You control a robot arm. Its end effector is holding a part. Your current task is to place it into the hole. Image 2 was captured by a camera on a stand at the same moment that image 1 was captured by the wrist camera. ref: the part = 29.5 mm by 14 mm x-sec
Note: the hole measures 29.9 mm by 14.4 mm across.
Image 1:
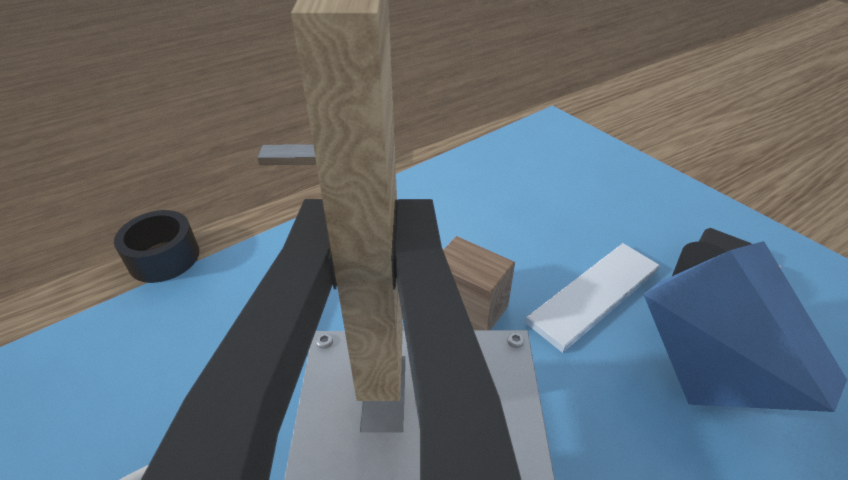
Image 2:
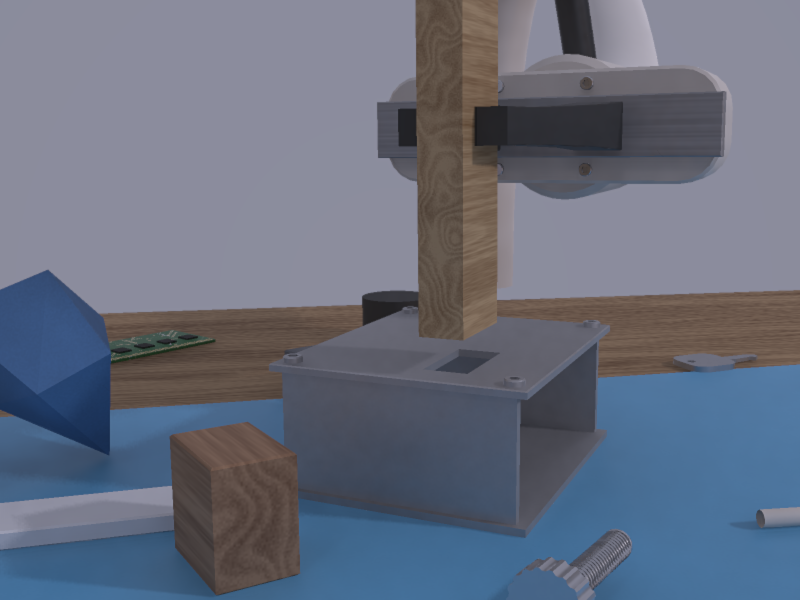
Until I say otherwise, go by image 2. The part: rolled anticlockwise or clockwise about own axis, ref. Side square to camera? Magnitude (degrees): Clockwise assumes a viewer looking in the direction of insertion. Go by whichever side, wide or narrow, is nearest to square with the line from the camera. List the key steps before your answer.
Across its tip, its midline runs from [438, 327] to [480, 331]
Square to the camera, that would run from [436, 329] to [482, 329]
So it's rolled about 21° clockwise
Final answer: 21 degrees clockwise
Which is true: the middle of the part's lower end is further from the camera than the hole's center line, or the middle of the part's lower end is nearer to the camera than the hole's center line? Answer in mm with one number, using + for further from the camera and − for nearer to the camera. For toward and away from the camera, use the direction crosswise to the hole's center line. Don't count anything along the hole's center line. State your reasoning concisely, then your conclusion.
Image 2: tip at [459, 329], hole at [463, 360]
Image 1: tip at [381, 361], hole at [384, 391]
Let g be the gap along the axis, d the offset away from image 2's camera, and s the offset to the right in image 2
s ≈ -1.2 mm
In image 2 it looks 9.5 mm out along the axis: 0.97 g + 0.23 d = 9.5
In image 1 it looks 9.9 mm out along the axis: 0.52 g - 0.83 d - 0.19 s = 9.9
Solving: g = 10.9 mm, d = -4.8 mm
Final answer: -4.8
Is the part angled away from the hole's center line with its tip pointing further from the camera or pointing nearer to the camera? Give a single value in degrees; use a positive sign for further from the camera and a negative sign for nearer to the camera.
0
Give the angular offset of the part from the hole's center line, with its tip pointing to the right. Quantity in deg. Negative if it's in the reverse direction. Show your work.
Tip at [459, 329]
50 mm back along its center line: [458, 164]
If it were straight, that would be at [459, 164]
The difference has a component of 0.8 px to the left
At about 3.38 px/mm, that's 0.8 / 3.38 = 0.2 mm
Its back end leans asin(0.2 / 50) = 0° that way
Final answer: 0
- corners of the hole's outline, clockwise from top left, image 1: [366, 355], [405, 355], [403, 432], [359, 432]
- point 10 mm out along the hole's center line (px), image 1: [382, 375]
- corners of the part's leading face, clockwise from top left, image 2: [418, 336], [455, 319], [497, 322], [463, 340]
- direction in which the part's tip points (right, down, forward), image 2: [0.01, 0.99, 0.16]
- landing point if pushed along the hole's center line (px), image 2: [459, 364]
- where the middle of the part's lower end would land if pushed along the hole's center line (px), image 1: [383, 379]
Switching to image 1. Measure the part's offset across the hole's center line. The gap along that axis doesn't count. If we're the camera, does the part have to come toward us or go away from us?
toward us
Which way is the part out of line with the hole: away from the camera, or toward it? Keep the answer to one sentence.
It is out of line away from the camera.
